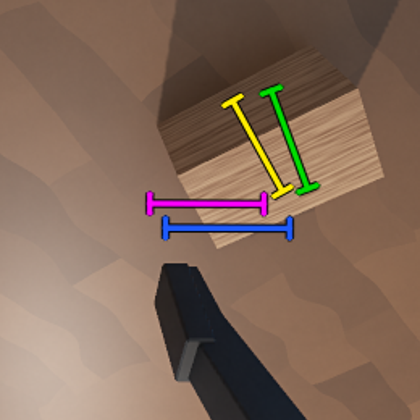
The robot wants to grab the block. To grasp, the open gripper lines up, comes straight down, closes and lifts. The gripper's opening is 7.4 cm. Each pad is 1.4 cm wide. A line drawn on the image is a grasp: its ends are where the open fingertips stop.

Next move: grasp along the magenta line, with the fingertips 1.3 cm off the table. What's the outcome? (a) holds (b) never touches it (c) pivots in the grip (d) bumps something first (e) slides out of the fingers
e
